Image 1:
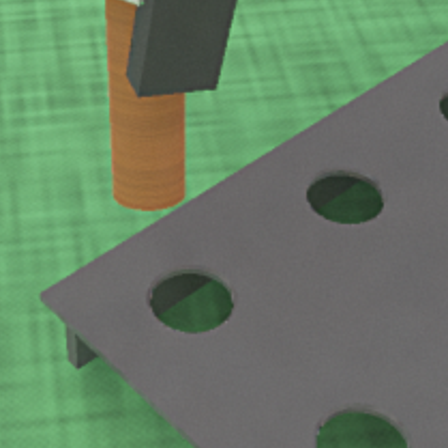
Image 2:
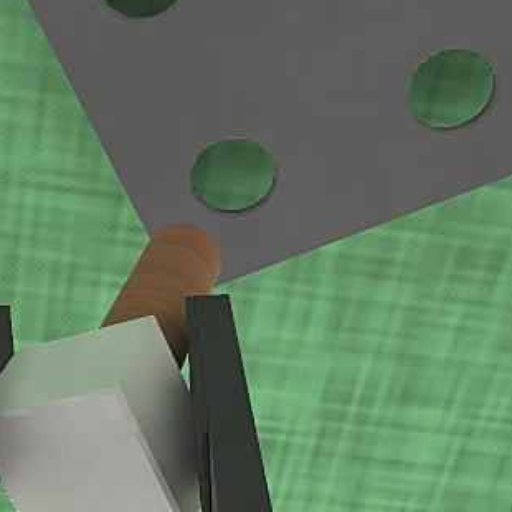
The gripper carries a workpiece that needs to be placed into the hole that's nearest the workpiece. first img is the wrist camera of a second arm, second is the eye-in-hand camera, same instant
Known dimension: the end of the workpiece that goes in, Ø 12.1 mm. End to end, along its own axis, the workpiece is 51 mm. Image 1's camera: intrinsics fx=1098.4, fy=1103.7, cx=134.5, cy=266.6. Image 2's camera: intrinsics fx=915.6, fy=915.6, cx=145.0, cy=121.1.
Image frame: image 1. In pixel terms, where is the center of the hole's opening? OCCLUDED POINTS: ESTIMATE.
[191, 298]
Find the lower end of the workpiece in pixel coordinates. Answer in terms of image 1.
[149, 193]
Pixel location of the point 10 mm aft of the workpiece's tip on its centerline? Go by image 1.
[148, 137]
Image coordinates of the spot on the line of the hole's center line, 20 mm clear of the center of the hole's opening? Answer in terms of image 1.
[196, 215]
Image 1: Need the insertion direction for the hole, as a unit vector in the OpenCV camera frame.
[0.00, 0.67, 0.74]
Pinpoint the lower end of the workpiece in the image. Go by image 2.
[183, 257]
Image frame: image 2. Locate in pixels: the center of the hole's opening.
[233, 178]
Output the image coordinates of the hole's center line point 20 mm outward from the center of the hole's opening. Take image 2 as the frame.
[246, 238]
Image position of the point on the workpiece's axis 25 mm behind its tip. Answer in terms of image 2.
[141, 346]
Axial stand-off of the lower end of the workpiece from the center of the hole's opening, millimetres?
17.6 mm
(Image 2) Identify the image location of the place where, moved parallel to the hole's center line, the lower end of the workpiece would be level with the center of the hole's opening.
[179, 203]
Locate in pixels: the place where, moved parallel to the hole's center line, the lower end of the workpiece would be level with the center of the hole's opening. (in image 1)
[148, 265]
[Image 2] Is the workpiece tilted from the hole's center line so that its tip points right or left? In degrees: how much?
right, 15°
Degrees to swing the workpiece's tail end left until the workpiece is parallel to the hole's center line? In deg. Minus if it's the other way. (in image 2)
-15
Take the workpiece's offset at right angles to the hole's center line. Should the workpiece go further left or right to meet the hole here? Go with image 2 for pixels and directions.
right
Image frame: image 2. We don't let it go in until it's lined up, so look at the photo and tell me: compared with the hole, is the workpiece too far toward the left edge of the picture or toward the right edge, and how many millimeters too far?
Toward the left edge, 10.0 mm
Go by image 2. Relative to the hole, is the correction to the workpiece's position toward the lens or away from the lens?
Toward the lens
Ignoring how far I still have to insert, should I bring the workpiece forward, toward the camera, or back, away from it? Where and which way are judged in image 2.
I should bring it forward.
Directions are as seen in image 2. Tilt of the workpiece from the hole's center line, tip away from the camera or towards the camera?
away
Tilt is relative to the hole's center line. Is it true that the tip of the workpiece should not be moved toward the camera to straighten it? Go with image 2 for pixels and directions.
No
